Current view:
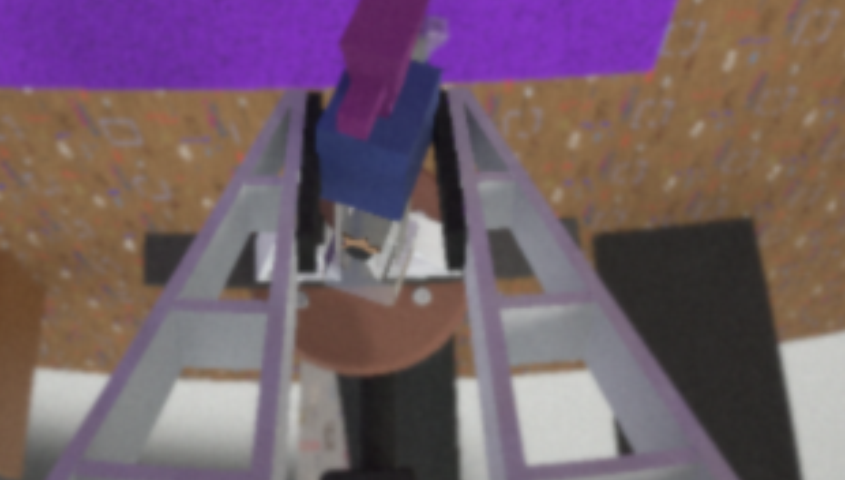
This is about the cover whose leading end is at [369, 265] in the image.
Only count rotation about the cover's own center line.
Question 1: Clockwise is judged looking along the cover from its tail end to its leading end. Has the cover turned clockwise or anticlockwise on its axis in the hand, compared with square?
clockwise

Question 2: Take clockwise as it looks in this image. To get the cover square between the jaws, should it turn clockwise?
no
